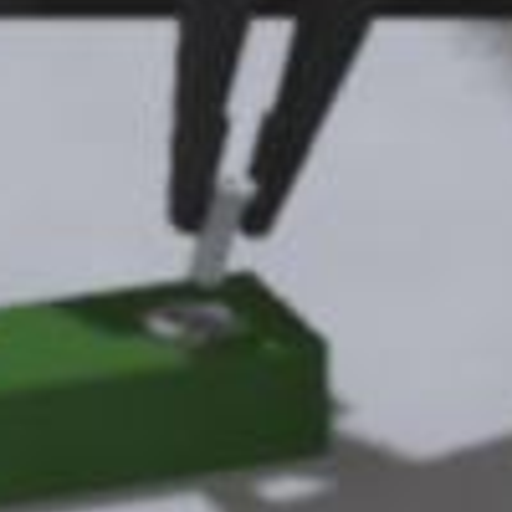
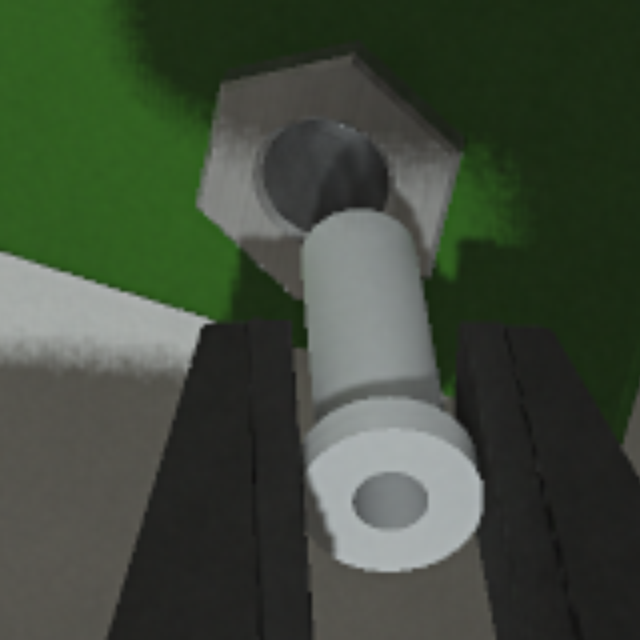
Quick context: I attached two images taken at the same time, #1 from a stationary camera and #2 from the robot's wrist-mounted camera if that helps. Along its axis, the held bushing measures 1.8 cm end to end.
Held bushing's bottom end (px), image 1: (204, 276)
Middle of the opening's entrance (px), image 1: (188, 317)
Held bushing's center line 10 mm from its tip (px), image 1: (219, 222)
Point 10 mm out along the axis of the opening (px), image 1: (187, 262)
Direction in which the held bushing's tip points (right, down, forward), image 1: [-0.20, 0.82, 0.54]
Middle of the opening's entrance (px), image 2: (324, 183)
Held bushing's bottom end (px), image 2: (358, 256)
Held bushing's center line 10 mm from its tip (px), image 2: (375, 385)
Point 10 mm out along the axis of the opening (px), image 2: (294, 271)
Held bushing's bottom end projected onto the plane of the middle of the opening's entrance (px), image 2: (374, 197)
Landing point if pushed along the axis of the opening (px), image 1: (205, 314)
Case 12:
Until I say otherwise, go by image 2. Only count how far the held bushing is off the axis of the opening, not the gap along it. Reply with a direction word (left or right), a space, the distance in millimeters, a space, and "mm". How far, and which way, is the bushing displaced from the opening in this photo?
right 3.2 mm
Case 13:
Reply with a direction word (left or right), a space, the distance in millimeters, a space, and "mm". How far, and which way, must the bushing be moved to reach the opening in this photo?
left 3.2 mm
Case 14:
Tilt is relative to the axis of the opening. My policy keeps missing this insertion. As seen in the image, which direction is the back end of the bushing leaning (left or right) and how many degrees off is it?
Right, 14.9 degrees
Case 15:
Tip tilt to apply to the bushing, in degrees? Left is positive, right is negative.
-14.9°
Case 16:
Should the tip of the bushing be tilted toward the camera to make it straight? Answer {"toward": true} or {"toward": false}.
{"toward": false}
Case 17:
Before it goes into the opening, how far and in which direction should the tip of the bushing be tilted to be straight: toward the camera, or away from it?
4.5° away from the camera
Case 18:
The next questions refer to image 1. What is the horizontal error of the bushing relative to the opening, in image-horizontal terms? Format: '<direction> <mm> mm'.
right 3.0 mm
